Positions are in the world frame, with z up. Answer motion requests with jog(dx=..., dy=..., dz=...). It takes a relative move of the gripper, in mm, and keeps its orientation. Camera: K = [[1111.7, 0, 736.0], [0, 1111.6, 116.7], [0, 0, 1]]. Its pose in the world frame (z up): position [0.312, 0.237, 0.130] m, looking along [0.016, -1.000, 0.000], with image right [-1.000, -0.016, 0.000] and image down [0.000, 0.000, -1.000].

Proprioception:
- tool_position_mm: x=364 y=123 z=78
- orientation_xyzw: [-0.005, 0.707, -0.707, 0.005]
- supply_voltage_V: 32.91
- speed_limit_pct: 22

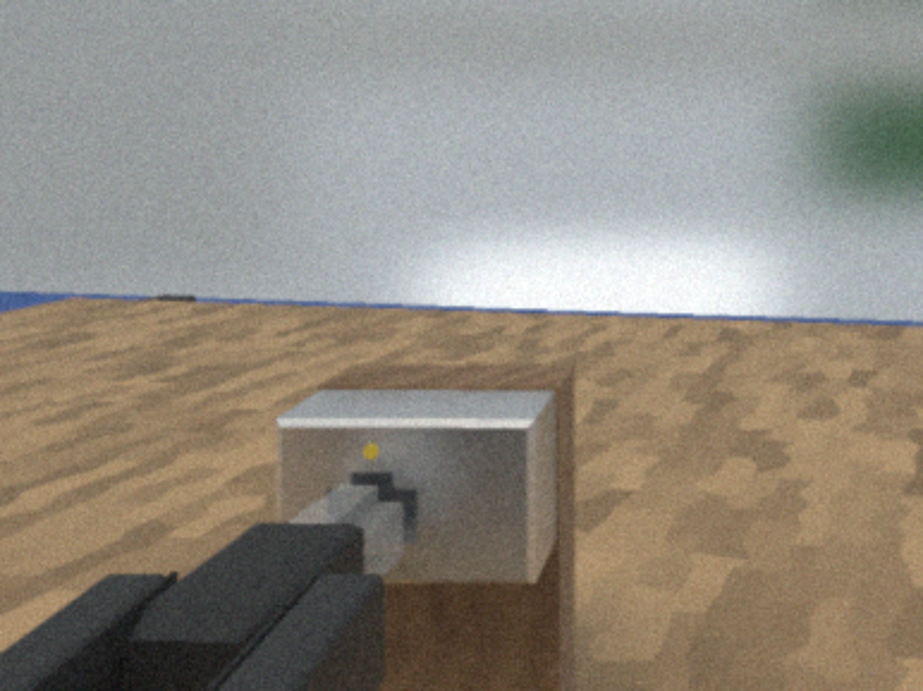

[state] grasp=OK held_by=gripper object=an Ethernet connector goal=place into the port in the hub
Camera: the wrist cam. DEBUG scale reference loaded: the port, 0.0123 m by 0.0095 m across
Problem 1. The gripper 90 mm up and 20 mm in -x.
jog(dx=-20, dy=0, dz=90)

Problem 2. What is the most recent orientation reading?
[-0.005, 0.707, -0.707, 0.005]
